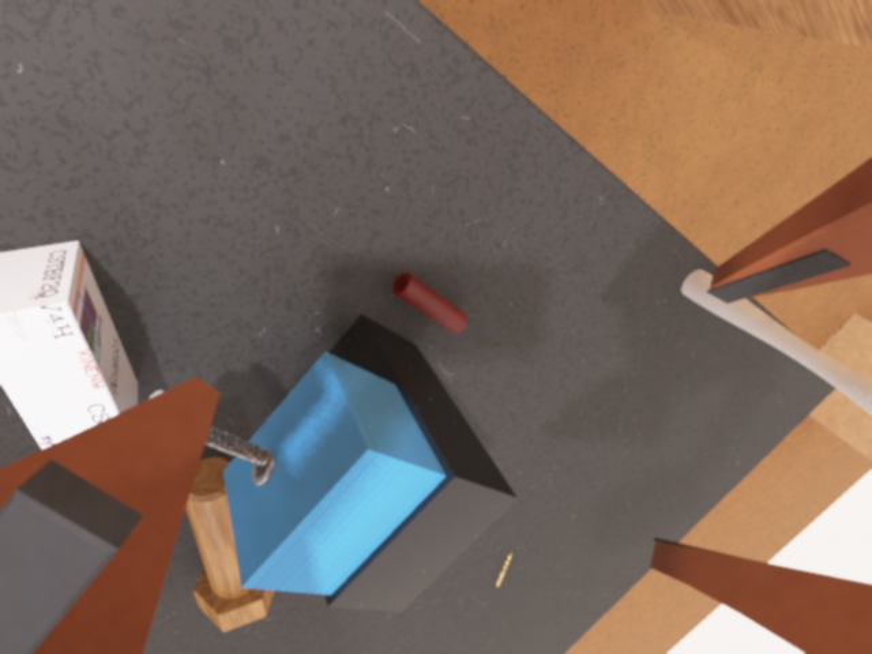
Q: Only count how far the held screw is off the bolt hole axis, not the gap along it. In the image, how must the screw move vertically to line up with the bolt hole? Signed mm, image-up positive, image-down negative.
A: -3 mm
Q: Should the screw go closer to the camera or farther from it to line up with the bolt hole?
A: Farther
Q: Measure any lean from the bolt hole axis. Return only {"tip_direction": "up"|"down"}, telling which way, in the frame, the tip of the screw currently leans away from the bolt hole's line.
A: {"tip_direction": "down"}
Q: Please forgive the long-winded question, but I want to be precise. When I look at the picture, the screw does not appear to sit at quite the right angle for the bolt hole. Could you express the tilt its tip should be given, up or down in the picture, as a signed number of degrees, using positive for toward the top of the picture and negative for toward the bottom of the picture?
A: +5°
